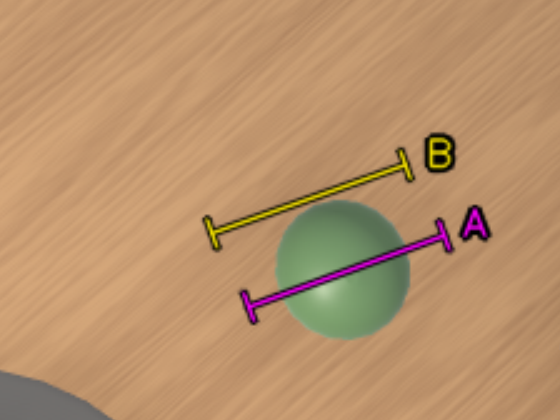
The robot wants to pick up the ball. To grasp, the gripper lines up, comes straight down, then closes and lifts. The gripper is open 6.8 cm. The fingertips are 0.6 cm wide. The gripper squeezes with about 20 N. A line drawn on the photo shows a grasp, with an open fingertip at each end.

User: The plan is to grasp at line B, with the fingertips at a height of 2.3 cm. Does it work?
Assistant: No.
